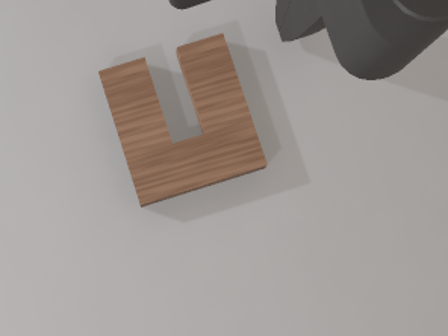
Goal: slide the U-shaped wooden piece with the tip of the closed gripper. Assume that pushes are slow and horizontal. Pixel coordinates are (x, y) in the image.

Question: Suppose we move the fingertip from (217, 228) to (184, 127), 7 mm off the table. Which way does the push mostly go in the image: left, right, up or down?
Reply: up

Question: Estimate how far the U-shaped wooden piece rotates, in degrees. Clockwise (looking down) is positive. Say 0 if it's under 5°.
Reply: 0
